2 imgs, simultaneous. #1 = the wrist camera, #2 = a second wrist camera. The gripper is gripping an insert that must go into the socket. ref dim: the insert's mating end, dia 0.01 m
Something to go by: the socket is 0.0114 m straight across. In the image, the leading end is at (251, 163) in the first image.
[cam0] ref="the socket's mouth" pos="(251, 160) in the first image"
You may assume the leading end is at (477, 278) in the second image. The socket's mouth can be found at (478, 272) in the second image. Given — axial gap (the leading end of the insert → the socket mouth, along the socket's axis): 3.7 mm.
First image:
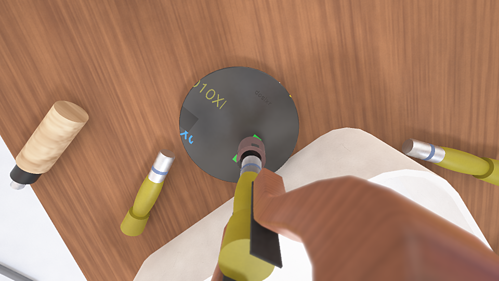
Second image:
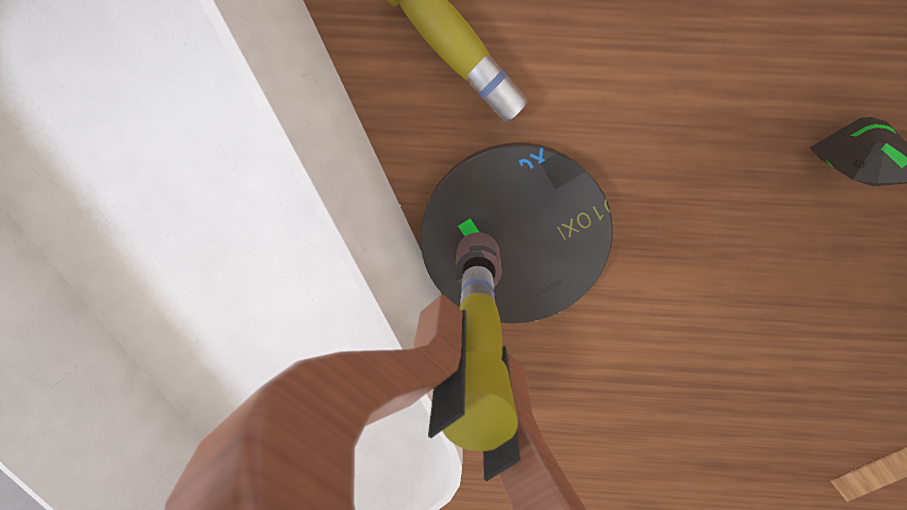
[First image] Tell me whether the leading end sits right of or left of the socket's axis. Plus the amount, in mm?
Right, 0.4 mm
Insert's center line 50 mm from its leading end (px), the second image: (478, 382)
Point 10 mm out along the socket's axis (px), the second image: (479, 286)
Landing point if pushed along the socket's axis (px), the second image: (477, 273)
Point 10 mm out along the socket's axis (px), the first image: (250, 168)

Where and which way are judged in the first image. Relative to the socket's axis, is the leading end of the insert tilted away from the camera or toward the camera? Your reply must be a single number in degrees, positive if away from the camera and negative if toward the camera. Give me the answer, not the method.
-0.6
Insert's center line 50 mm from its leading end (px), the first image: (248, 231)
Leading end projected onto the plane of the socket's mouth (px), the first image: (251, 160)

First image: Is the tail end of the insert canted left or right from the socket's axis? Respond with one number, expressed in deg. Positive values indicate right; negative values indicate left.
-0.3
